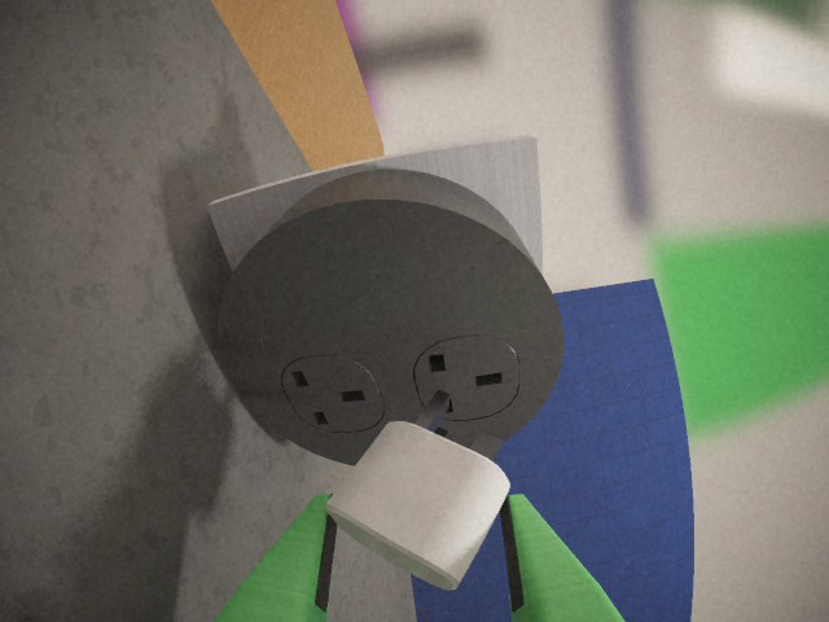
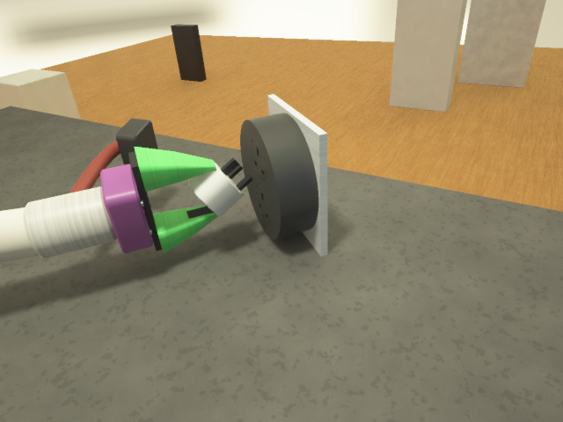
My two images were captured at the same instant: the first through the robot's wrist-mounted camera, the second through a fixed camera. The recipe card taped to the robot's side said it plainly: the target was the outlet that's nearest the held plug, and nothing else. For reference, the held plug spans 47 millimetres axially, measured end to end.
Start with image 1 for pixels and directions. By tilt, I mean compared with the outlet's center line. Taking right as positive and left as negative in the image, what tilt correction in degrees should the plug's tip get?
-31°
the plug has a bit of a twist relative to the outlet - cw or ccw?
cw
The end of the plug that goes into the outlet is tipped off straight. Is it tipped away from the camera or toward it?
toward
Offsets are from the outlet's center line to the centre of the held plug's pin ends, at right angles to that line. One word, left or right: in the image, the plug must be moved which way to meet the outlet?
right
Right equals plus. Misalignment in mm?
-1.2 mm
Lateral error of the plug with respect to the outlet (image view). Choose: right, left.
Left
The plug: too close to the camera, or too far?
Too far
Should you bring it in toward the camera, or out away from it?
In toward the camera
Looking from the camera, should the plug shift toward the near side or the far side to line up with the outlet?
Near side
